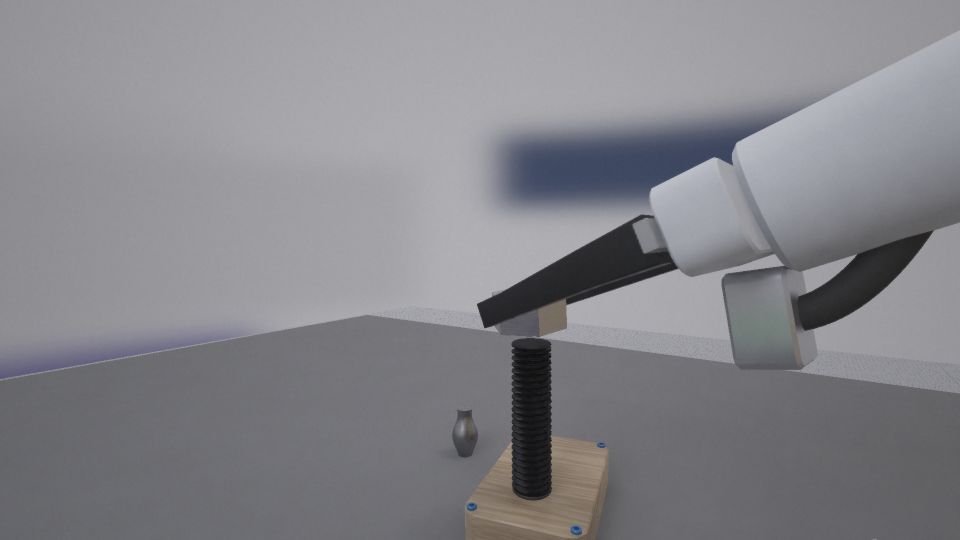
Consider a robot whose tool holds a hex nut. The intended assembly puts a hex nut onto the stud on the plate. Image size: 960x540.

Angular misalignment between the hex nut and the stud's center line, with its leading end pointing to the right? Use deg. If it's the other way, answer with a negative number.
2

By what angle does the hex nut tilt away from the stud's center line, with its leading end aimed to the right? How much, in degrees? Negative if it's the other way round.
2

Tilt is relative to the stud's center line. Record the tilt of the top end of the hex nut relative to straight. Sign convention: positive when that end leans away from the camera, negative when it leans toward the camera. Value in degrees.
-4°

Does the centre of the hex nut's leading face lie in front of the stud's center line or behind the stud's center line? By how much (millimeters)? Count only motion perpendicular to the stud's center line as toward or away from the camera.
Unclear from this view: somewhere between 5.0 mm in front and 7.0 mm behind. I'd look again from closer, or from another side.
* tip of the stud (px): (531, 342)
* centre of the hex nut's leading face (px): (529, 327)
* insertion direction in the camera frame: [0.01, 1.00, 0.07]
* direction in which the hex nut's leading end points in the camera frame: [0.06, 0.99, 0.13]

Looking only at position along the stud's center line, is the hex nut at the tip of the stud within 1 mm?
no
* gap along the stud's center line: 8.6 mm
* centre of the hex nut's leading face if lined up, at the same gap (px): (531, 327)
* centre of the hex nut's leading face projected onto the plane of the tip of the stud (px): (529, 341)
